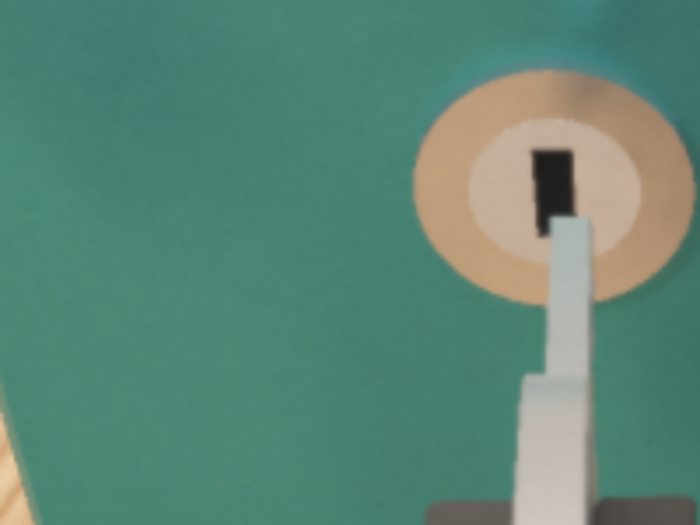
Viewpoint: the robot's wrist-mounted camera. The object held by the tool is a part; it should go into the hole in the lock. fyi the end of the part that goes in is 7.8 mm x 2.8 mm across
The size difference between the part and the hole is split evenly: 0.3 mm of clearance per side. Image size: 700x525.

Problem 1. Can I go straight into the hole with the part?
Not yet. Shift the part 0.002 m left and 0.004 m to the far side. Then guide it straight in.
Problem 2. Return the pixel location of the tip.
[574, 235]
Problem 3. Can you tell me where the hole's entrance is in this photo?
[554, 193]
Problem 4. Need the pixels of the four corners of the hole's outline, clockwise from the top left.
[530, 149], [572, 148], [577, 236], [537, 237]
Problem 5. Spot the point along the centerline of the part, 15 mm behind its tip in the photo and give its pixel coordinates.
[571, 364]
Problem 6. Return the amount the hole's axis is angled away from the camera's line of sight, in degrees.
33 deg
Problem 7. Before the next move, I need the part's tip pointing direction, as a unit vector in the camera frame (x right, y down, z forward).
[-0.03, -0.64, 0.76]
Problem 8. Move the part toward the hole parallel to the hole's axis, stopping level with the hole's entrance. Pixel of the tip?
[578, 157]
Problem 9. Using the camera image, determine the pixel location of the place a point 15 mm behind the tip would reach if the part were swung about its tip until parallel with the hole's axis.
[568, 358]
